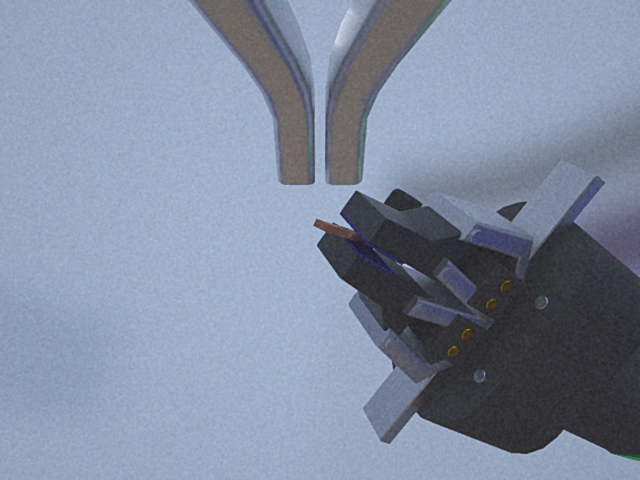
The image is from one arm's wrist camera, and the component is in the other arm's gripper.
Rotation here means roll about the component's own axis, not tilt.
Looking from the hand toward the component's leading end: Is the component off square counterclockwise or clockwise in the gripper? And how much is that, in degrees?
clockwise, 13°
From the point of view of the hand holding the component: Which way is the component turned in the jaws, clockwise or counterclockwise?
clockwise
